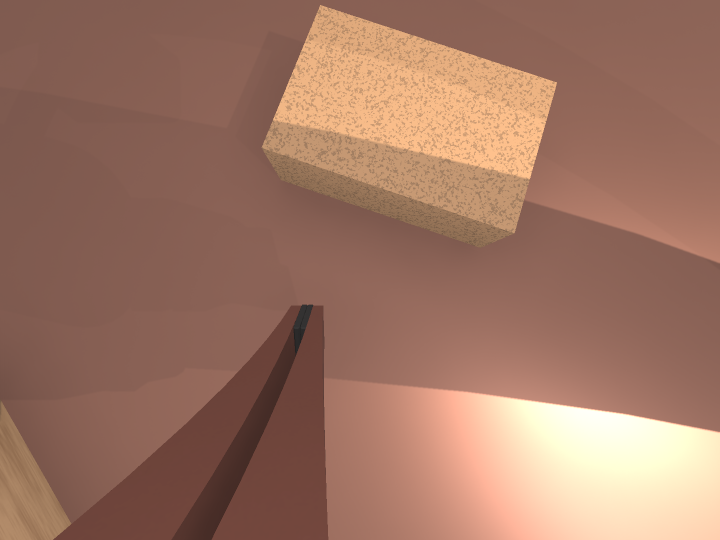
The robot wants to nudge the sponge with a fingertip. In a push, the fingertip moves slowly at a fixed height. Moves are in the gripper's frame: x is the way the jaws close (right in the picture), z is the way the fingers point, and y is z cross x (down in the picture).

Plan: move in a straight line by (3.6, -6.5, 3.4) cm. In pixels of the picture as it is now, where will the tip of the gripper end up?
(393, 159)

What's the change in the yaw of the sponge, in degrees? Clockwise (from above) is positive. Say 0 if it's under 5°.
0

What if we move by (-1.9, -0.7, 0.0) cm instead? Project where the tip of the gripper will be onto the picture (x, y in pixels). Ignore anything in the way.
(261, 308)

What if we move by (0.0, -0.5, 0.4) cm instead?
(309, 308)
